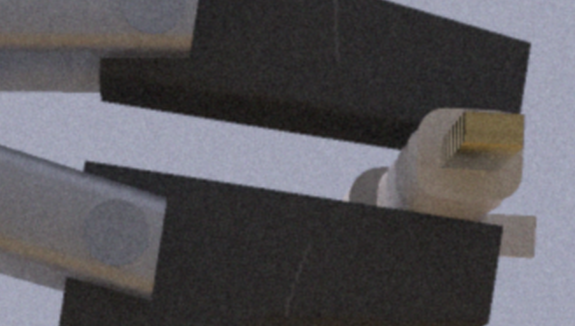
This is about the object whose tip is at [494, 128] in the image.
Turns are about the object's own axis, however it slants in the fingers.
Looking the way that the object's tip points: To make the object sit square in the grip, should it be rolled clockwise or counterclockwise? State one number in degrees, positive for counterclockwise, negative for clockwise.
6

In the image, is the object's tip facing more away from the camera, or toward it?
Toward

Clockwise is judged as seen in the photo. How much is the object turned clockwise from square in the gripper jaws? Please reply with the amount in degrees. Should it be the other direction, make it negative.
-6
